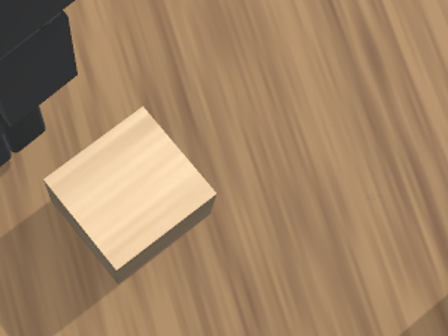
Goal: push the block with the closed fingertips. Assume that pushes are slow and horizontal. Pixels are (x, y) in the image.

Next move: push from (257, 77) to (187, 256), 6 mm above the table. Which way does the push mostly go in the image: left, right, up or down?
down

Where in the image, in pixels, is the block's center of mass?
(130, 197)

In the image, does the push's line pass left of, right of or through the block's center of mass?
Right of it

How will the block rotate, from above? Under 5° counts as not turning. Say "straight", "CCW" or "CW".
CW
